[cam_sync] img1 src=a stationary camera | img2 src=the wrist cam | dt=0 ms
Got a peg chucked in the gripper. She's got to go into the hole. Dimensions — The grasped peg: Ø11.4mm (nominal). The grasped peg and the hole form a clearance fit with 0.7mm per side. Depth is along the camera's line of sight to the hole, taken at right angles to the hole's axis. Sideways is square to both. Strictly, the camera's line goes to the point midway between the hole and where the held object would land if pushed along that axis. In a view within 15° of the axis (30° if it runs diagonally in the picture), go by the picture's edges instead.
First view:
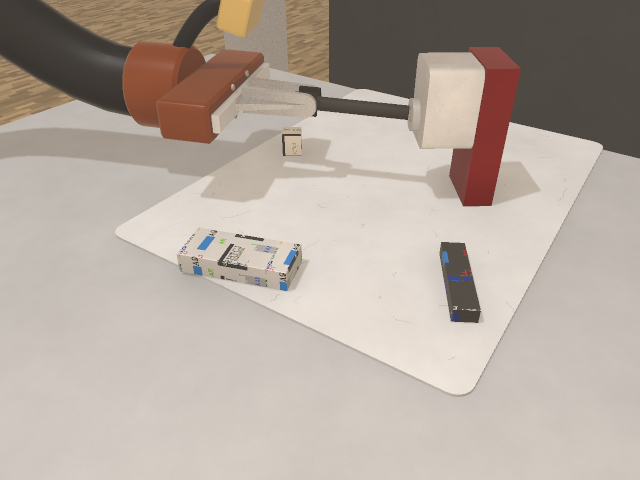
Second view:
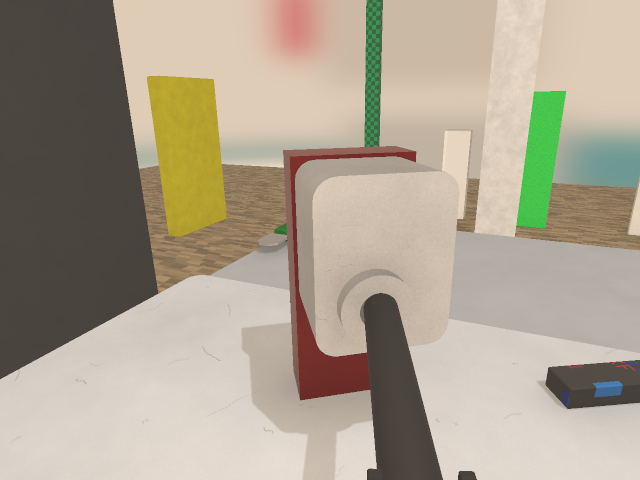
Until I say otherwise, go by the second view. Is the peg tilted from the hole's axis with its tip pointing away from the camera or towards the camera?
away

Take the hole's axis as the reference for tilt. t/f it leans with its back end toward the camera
true

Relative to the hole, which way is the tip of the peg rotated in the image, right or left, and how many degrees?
Right, 12 degrees

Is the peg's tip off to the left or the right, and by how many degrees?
The right, 12°

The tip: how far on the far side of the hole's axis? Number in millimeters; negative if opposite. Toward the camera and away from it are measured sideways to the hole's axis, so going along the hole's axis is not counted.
-1.2

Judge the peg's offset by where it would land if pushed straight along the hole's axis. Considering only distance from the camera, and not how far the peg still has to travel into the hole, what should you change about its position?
Move it farther from the camera
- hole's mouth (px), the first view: [410, 114]
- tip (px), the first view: [408, 112]
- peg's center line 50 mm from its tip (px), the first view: [347, 106]
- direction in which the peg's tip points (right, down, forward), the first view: [0.98, 0.14, -0.15]
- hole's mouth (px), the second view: [378, 311]
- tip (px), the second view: [380, 308]
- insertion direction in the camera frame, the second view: [-0.21, -0.30, 0.93]
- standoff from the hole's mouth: 1.6 mm
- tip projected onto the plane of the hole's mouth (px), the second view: [379, 306]
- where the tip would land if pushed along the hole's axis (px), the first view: [410, 112]
